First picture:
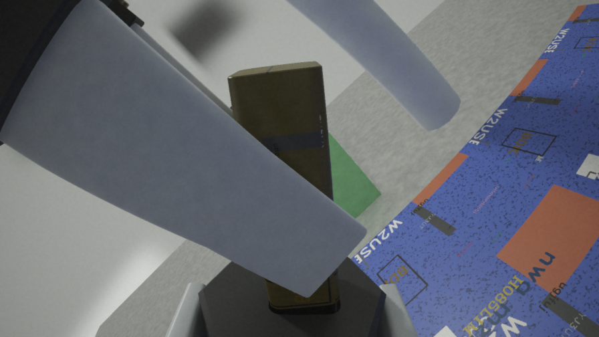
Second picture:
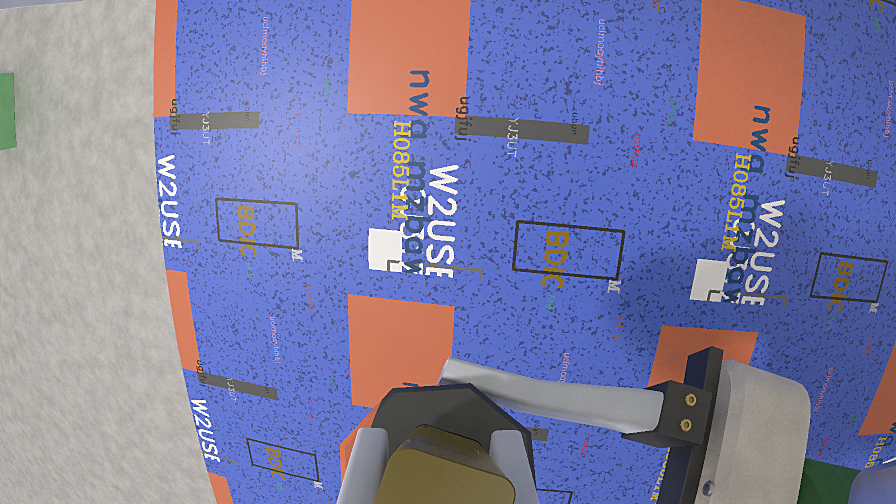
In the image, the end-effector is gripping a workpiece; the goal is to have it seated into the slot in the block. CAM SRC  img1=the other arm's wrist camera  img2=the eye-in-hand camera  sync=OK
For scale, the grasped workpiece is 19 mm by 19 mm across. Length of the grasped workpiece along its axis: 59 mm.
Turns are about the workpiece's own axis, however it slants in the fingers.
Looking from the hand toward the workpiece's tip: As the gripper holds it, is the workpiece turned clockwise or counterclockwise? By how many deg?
clockwise, 17.6°
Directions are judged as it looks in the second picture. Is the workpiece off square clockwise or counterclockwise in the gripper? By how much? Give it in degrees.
clockwise, 17.6°
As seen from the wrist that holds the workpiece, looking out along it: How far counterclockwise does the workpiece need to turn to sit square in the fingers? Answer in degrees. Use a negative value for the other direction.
17.6
